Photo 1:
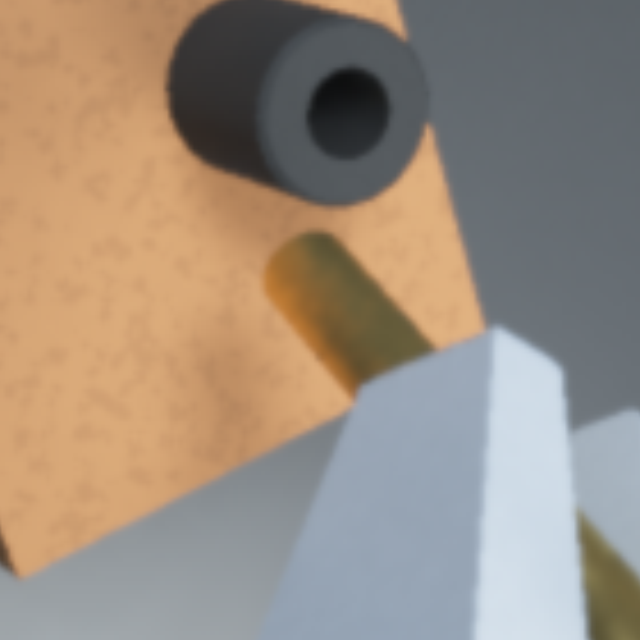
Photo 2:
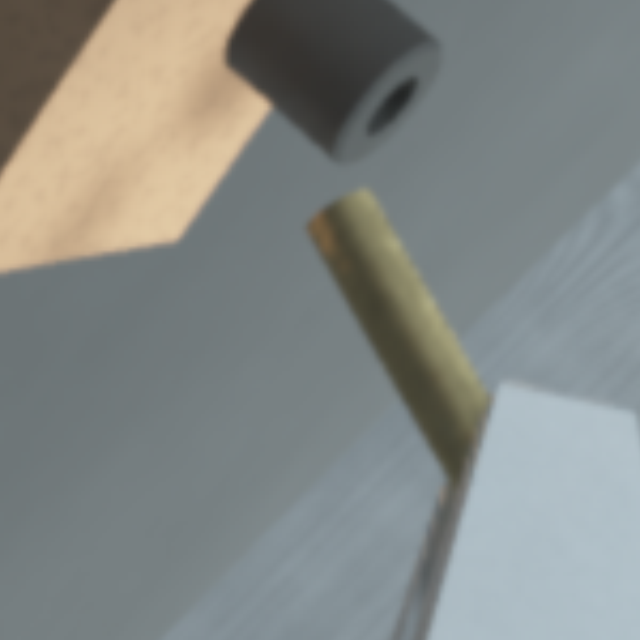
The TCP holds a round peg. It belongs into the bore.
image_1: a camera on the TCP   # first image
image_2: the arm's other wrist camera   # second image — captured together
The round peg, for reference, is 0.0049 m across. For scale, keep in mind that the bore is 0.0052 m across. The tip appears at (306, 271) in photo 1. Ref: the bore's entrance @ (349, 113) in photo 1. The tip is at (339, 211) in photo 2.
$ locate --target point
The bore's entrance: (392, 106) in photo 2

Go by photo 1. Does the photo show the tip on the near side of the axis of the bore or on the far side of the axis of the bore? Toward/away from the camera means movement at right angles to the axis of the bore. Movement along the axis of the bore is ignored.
near side
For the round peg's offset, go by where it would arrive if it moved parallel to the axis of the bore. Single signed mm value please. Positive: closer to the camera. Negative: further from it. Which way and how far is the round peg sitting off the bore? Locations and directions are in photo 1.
1.2
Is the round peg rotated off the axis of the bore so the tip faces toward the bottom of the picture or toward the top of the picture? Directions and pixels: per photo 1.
up
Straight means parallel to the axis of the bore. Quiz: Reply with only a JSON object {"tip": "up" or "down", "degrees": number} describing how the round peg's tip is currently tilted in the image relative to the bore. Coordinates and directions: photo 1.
{"tip": "up", "degrees": 18}
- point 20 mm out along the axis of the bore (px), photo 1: (563, 179)
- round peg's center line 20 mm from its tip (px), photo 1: (487, 483)
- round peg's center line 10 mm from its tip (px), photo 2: (414, 344)
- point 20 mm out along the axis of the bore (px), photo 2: (616, 299)
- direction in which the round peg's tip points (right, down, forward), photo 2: [-0.52, -0.84, 0.11]
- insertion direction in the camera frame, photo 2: [-0.76, -0.65, 0.03]
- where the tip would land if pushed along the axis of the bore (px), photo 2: (302, 179)
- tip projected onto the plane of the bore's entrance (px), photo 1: (275, 258)
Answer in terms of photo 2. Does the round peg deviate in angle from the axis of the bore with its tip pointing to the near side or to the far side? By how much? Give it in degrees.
4° to the far side
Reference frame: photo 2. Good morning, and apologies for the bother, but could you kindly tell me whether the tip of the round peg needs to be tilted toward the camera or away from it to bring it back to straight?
Toward
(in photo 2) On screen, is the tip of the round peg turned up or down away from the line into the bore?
up
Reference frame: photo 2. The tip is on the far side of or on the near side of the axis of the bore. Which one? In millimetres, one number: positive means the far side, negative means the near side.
-4.7
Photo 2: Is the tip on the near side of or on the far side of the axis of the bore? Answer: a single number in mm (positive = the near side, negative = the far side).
4.7
